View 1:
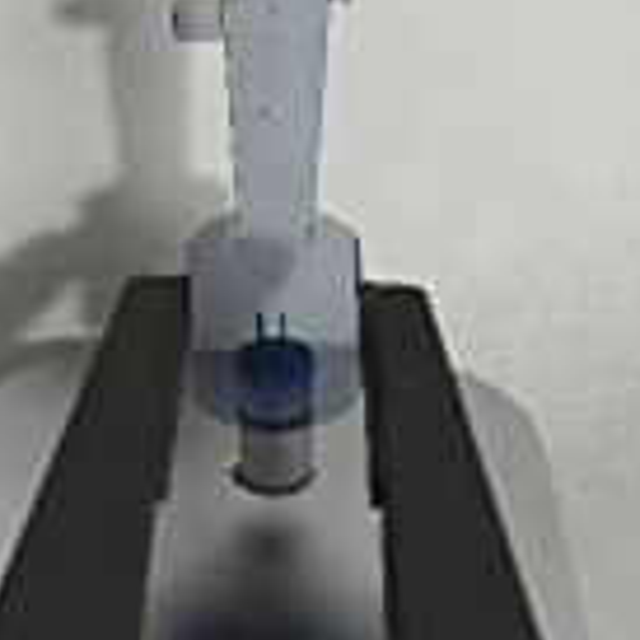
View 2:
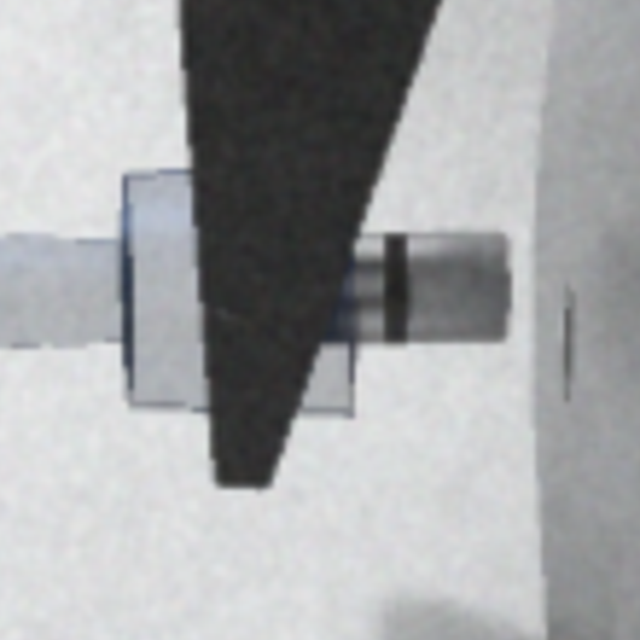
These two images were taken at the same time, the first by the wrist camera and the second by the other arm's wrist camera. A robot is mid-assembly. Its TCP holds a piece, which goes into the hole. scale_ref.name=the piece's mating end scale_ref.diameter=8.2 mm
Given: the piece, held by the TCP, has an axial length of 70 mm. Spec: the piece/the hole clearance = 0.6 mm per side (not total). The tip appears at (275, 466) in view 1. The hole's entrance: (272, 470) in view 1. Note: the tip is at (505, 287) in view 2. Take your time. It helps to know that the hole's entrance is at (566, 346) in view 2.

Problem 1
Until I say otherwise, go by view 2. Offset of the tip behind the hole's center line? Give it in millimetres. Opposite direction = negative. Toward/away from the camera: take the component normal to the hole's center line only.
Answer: -4.0
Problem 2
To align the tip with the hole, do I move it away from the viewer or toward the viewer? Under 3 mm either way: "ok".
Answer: away
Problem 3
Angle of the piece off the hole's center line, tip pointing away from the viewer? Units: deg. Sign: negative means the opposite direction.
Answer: 1
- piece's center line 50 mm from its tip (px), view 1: (275, 31)
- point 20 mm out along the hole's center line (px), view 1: (278, 321)
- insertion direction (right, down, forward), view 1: [-0.05, 0.88, 0.48]
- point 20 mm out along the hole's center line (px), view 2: (299, 342)
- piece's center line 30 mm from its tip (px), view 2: (93, 291)
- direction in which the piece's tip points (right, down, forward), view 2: [1.00, -0.01, 0.04]
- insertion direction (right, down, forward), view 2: [1.00, 0.01, 0.02]
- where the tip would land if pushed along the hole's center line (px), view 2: (573, 288)
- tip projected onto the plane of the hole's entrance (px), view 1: (273, 502)
